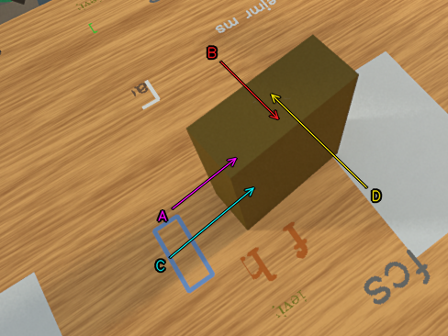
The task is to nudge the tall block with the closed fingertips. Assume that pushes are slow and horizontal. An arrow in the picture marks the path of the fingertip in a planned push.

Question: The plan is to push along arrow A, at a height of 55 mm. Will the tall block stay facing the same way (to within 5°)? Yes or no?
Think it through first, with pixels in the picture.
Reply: The push goes from (172, 208) to (235, 158).
In the picture, it goes mostly right.
The center of mass is at (276, 143). Projected to the push's height, it's at (276, 126).
The push's line passes through the center of mass.
Pushing right, through the center of mass, slides it with almost no turn.
Answer: Yes
